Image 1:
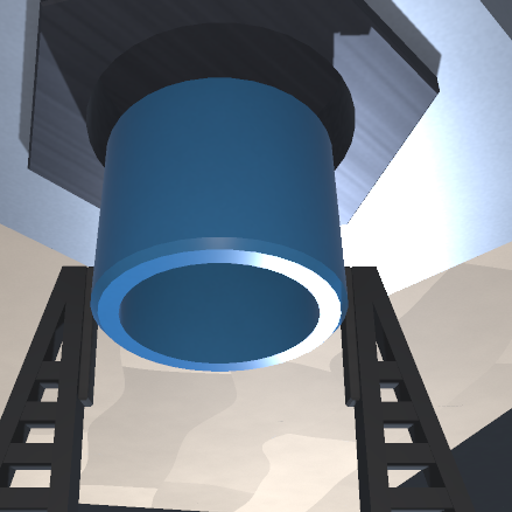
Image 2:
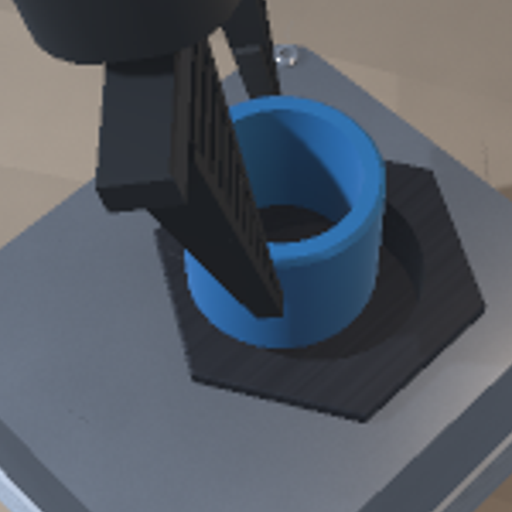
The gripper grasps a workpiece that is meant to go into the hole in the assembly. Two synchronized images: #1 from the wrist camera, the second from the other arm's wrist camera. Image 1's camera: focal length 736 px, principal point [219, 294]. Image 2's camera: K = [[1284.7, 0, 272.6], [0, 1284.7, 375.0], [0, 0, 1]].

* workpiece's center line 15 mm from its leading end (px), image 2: [281, 220]
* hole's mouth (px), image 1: [220, 134]
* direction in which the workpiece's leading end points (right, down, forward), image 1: [0.00, -0.85, 0.52]
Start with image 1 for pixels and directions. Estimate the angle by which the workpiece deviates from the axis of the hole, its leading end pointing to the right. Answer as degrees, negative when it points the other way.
0
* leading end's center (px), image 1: [219, 164]
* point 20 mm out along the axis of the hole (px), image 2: [319, 206]
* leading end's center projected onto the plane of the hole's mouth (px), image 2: [281, 265]
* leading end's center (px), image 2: [281, 265]
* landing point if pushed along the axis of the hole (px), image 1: [219, 163]
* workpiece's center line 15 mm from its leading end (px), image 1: [219, 239]
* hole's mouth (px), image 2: [317, 266]
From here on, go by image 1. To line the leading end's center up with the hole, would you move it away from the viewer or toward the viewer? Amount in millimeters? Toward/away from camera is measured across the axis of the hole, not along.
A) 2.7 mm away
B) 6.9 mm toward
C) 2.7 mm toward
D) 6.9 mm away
B
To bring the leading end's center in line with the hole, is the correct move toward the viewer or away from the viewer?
toward
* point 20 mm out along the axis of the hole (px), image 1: [220, 238]
